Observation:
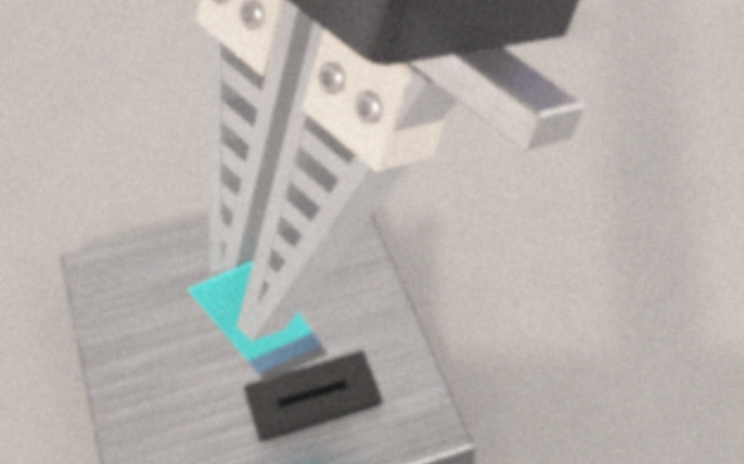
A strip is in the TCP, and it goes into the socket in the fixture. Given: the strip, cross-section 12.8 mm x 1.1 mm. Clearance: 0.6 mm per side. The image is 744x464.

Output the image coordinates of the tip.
x=295, y=365
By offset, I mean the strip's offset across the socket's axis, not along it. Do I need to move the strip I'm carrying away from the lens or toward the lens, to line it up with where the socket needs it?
I need to move it away from the lens.
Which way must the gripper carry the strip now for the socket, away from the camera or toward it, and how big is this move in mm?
Away from the camera, 3 mm.
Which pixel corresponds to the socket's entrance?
x=312, y=392
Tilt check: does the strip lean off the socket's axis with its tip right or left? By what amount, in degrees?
Right, 13°
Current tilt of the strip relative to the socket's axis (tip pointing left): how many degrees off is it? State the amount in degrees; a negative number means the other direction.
-13
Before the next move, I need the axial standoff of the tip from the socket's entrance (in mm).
13 mm
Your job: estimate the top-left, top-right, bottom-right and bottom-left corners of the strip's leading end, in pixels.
x=263, y=377, x=325, y=349, x=327, y=354, x=264, y=382
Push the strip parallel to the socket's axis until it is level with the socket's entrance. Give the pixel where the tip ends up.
x=302, y=405
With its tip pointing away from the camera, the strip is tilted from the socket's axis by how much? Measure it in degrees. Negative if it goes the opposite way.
11
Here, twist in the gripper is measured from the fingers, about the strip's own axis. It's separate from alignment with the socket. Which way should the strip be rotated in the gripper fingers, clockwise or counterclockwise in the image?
Counterclockwise
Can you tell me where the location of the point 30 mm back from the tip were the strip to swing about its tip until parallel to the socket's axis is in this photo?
x=277, y=261
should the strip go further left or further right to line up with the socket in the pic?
further right
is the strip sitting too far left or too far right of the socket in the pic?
too far left
